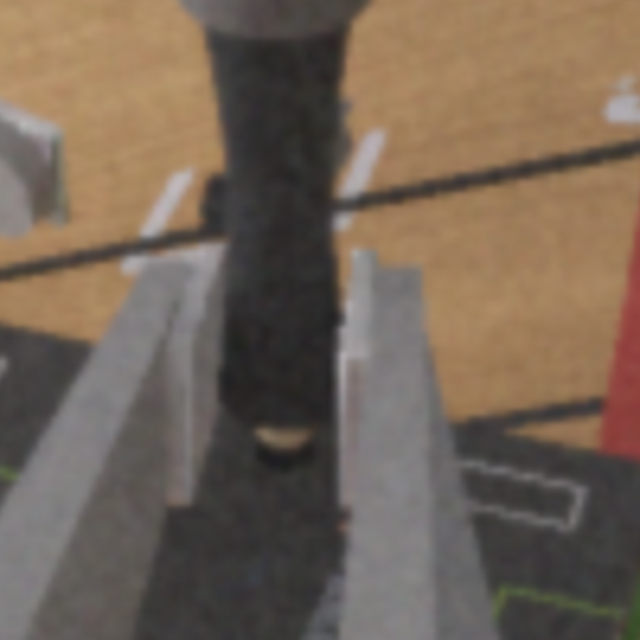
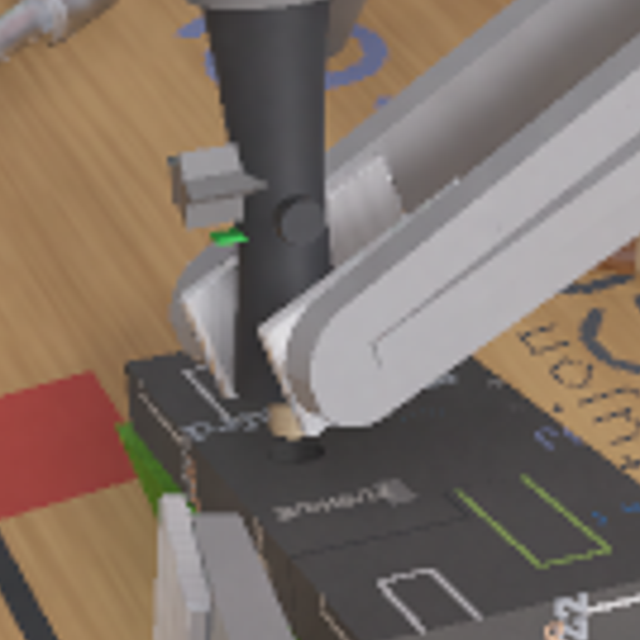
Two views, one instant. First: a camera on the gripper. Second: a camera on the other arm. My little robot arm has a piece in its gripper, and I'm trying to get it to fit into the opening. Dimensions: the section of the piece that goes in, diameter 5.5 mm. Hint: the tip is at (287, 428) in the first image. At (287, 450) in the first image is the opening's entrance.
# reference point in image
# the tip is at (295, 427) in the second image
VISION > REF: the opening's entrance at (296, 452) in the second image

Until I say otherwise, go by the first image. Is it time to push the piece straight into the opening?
Yes. It's lined up and straight, so push it straight in.

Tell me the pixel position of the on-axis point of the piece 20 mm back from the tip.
(282, 261)

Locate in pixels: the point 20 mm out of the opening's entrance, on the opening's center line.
(283, 286)

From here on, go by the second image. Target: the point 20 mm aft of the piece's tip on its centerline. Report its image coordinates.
(283, 254)

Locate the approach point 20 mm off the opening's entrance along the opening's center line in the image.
(284, 280)

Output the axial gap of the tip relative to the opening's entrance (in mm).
2.9

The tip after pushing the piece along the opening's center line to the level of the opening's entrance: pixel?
(296, 452)

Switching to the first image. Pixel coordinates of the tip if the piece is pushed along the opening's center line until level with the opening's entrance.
(287, 450)
